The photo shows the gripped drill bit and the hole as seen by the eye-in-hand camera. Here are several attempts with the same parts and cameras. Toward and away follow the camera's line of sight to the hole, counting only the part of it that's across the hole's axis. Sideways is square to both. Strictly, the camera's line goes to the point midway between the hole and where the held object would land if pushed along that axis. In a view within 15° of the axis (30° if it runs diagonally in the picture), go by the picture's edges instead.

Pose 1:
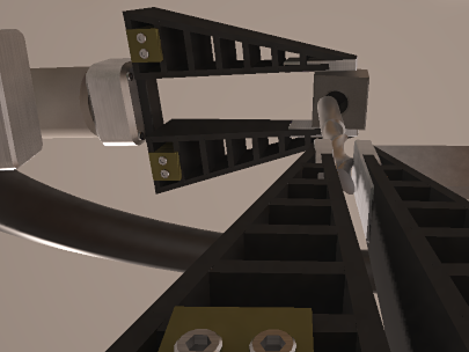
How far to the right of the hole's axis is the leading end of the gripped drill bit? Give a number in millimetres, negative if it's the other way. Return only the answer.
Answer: -3.9
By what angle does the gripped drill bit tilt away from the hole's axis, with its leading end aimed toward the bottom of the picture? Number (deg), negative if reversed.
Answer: 0
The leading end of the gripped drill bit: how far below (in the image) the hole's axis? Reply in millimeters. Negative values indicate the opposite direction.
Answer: -3.1
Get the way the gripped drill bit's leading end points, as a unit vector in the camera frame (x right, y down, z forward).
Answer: [-0.04, -0.36, 0.93]

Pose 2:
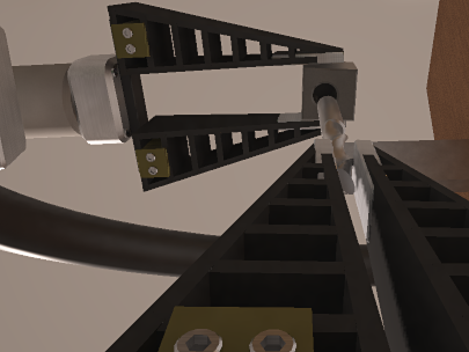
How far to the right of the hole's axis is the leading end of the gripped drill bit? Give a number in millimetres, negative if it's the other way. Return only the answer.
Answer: 0.0
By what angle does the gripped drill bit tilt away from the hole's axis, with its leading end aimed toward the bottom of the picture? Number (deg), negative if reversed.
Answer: 0
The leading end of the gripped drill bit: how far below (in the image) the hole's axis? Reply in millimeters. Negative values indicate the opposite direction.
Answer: -0.2
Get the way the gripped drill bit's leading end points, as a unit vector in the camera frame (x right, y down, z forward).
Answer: [-0.04, -0.36, 0.93]

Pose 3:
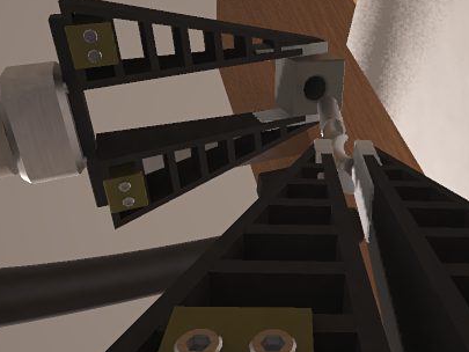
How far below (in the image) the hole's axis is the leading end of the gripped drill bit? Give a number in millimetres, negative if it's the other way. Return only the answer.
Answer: 4.5
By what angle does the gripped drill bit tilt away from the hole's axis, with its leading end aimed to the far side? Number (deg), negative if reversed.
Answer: 24
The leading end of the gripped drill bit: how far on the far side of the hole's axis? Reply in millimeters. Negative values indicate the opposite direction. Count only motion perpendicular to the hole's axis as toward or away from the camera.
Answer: 2.7
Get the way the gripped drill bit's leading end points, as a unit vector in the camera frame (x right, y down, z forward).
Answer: [-0.04, -0.36, 0.93]

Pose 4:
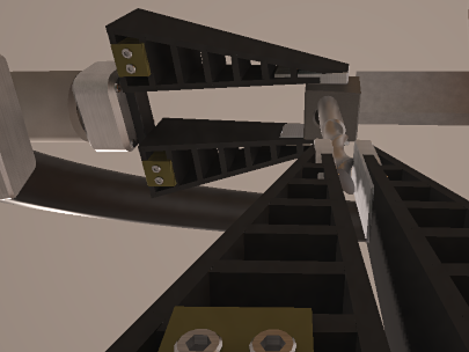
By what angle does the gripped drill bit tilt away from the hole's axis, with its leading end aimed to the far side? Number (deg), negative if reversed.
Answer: 10
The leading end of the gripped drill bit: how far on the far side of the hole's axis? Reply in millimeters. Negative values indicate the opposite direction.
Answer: -11.8
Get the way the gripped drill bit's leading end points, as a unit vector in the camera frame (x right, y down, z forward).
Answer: [-0.04, -0.36, 0.93]

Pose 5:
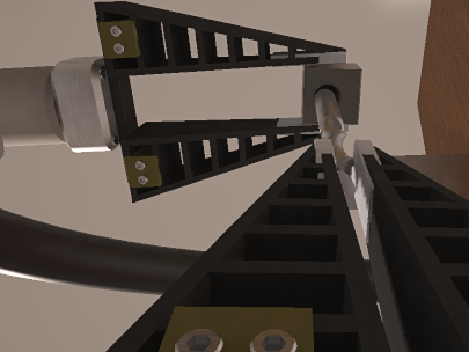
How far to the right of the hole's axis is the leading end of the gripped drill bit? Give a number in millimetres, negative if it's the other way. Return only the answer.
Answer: -1.9
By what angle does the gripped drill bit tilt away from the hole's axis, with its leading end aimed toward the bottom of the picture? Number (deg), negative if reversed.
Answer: -4
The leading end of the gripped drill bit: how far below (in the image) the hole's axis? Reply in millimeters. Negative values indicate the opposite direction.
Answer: -0.9
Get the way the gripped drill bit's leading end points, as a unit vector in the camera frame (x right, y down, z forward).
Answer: [-0.05, -0.40, 0.92]

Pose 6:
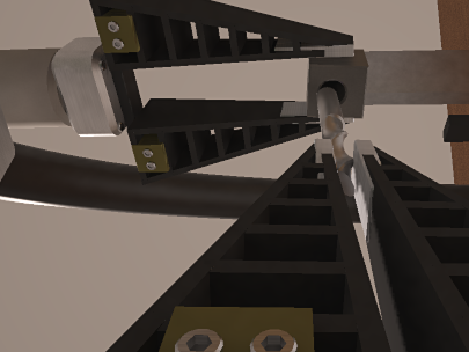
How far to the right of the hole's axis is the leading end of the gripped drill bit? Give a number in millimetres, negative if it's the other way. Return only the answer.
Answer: -2.9
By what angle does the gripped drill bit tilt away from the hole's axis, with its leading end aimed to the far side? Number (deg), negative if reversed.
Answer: 8
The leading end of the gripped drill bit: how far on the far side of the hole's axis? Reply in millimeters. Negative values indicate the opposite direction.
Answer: 0.1
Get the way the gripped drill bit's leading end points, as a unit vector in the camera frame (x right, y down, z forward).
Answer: [-0.04, -0.41, 0.91]

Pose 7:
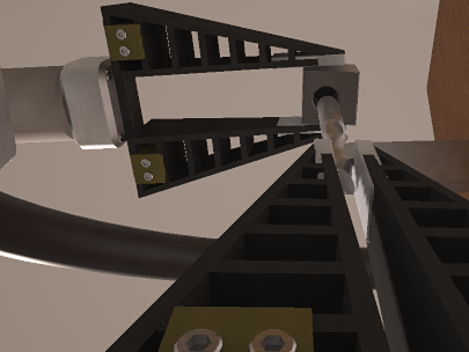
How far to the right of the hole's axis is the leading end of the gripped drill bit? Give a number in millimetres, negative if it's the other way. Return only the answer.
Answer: 0.0
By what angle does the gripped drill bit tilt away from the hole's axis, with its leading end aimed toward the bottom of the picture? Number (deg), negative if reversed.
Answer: 0
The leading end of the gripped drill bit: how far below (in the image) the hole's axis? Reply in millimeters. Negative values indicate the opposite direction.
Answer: 0.0
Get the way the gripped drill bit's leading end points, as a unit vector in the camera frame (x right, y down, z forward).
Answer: [-0.04, -0.36, 0.93]

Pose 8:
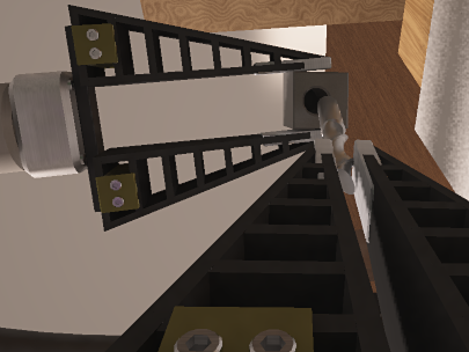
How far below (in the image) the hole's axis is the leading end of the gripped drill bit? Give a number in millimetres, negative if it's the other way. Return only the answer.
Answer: 1.7
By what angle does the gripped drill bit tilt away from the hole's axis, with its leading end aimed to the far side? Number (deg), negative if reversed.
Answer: 12
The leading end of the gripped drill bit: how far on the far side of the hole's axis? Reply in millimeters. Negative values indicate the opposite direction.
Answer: 4.4
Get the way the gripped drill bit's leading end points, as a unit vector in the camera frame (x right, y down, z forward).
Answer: [-0.04, -0.36, 0.93]
